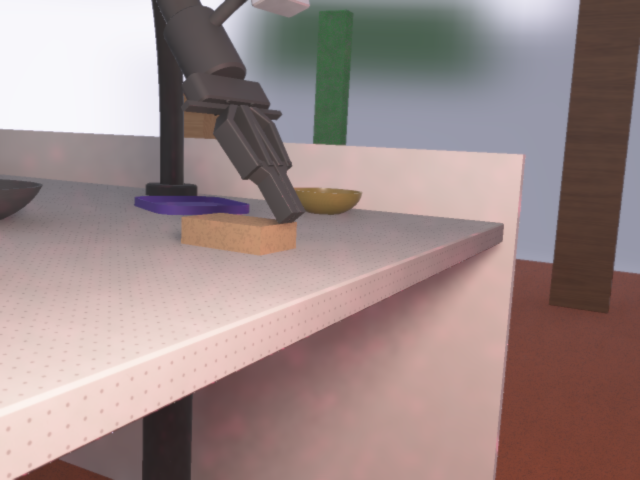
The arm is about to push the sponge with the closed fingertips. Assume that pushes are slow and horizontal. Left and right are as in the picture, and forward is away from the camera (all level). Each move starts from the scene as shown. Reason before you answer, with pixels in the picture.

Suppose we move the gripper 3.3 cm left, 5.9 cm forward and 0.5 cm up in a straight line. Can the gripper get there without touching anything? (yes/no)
Path of the gripper's tip: (292, 217) to (262, 204)
Height above the table: 3.3 cm to 3.8 cm
Nothing is in the way.
Answer: yes

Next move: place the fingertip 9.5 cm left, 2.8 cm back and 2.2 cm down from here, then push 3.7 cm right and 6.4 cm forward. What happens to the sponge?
Center of mass: (239, 232)
Path: (182, 240) to (234, 233)
Looking along the push, its line passes 0.8 cm left of the center of mass.
Pushing on the left turns it clockwise.
Answer: It slides, and turns clockwise by about 20° (seen from above).

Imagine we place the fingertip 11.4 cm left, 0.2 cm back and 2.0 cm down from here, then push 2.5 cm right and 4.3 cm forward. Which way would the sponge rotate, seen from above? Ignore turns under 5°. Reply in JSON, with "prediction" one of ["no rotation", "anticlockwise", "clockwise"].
Center of mass: (239, 232)
Path: (167, 233) to (202, 228)
Looking along the push, its line passes 3.8 cm left of the center of mass.
Pushing on the left turns it clockwise.
Answer: {"prediction": "clockwise"}

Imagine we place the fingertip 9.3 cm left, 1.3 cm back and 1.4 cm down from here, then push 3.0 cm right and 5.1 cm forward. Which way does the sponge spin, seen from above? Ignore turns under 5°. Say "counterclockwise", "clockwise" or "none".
Center of mass: (239, 232)
Path: (187, 230) to (228, 224)
Looking along the push, its line passes 1.5 cm left of the center of mass.
Pushing on the left turns it clockwise.
Answer: clockwise

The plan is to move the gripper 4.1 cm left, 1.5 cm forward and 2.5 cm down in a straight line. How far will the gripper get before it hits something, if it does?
Path of the gripper's tip: (292, 217) to (248, 239)
Height above the table: 3.3 cm to 0.9 cm
After 0.4 cm, a finger hits the sponge at (274, 225).
Answer: About 0.4 cm
